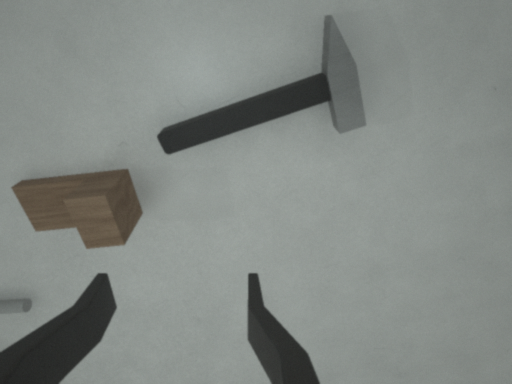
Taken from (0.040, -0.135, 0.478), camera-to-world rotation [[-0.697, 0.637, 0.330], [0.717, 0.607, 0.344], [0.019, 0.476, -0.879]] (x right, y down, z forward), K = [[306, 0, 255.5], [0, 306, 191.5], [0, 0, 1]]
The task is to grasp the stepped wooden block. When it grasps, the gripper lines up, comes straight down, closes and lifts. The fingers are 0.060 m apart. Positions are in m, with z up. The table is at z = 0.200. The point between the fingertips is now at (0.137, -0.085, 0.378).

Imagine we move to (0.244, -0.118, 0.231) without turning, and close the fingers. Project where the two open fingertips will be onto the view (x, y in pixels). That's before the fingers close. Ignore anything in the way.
(82, 216) and (146, 216)

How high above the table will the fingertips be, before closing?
0.031 m

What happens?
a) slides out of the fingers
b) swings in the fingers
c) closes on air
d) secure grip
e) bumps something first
d

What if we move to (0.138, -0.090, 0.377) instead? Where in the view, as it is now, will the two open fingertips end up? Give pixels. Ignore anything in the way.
(102, 286) and (237, 286)

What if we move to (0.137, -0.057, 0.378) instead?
(164, 321) and (290, 320)

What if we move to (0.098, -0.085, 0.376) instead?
(165, 238) and (312, 238)

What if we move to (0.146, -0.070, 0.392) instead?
(119, 344) and (258, 344)
